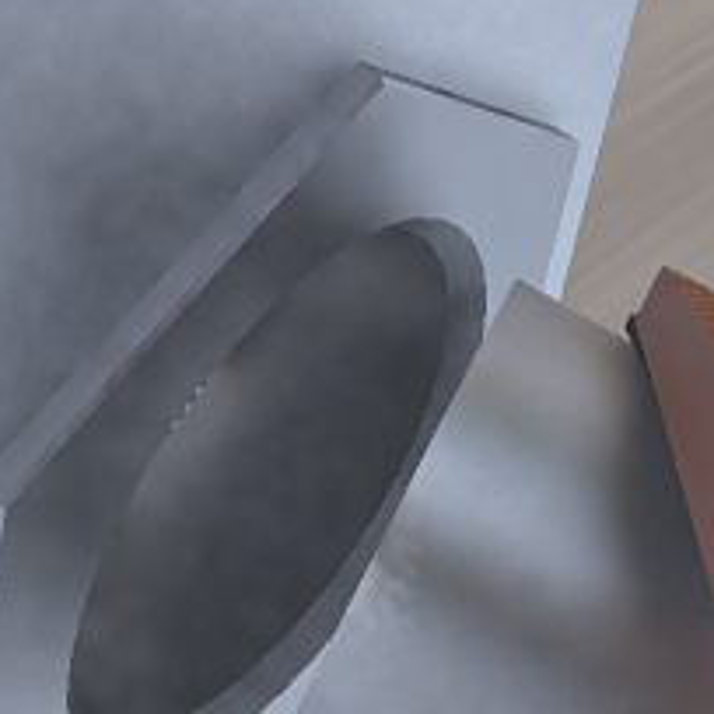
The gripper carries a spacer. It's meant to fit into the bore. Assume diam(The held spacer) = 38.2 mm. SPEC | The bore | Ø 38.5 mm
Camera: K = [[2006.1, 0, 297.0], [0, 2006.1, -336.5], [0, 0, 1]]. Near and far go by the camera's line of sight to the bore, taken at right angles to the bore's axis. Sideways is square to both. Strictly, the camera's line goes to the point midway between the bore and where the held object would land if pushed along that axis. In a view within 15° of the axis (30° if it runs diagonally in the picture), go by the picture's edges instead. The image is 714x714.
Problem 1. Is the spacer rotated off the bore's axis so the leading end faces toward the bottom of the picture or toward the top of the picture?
down
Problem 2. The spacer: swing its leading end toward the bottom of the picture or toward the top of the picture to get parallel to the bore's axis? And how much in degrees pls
6.8 deg up
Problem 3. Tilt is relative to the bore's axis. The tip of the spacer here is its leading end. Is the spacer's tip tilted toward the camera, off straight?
Yes.
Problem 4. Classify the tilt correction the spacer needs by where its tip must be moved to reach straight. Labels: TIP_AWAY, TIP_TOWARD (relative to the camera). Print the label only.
TIP_AWAY
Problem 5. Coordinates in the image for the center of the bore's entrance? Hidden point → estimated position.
(297, 496)
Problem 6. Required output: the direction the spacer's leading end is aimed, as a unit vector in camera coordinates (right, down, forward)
[-0.87, -0.43, 0.24]
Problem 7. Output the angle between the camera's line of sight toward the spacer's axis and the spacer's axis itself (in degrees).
89.3
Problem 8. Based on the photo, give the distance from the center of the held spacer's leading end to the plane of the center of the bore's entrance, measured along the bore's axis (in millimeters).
7.0
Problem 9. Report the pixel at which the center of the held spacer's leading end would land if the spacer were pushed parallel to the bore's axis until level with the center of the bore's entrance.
(309, 477)
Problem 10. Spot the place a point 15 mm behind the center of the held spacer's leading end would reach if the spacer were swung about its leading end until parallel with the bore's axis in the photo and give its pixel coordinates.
(569, 682)
